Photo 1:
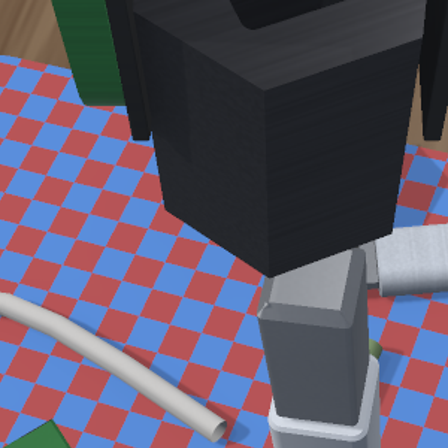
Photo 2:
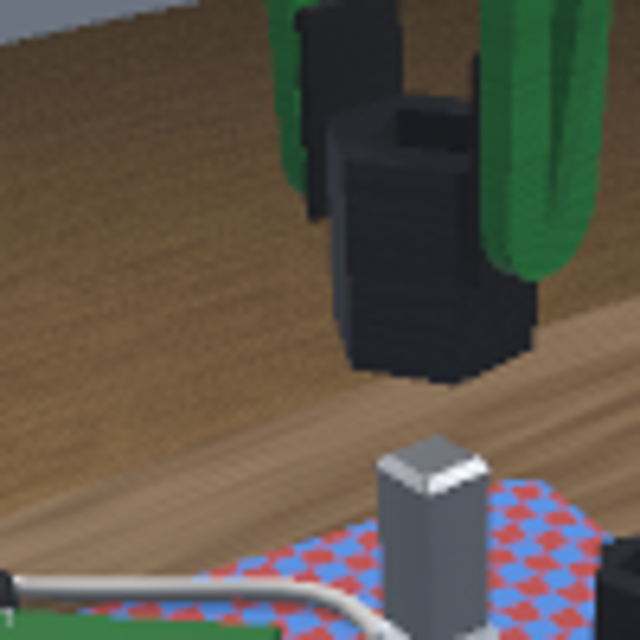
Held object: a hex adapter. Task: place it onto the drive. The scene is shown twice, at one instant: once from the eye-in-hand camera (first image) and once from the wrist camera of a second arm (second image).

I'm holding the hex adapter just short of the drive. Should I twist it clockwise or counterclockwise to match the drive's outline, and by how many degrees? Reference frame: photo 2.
Clockwise, 34 degrees.
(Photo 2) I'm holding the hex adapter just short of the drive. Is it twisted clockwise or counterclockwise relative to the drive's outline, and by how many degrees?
Counterclockwise, 34 degrees.
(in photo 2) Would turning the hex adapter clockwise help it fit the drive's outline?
Yes.
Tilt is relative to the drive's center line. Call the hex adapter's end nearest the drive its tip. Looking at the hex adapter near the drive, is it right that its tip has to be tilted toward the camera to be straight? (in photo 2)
Yes
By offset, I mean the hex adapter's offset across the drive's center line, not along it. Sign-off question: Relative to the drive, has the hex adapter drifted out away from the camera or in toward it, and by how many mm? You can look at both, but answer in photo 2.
Out away from the camera, 3.0 mm
